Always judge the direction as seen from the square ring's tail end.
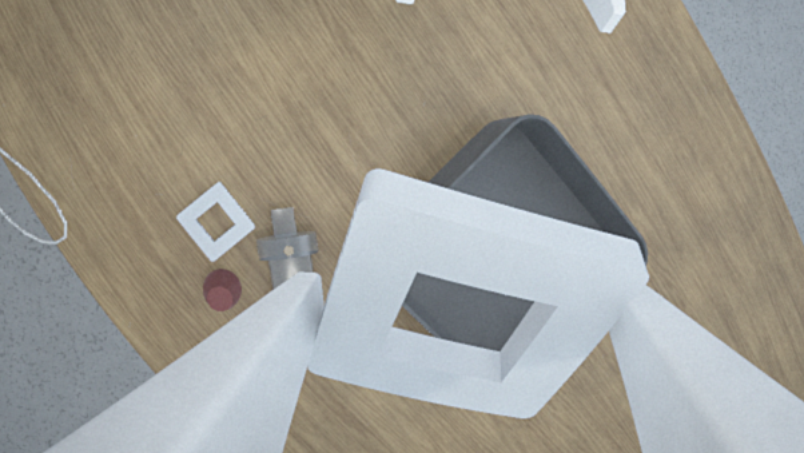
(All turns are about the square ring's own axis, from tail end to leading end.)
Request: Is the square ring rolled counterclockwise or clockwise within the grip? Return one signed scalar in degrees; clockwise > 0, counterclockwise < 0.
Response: +20
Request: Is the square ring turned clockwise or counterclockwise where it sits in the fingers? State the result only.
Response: clockwise
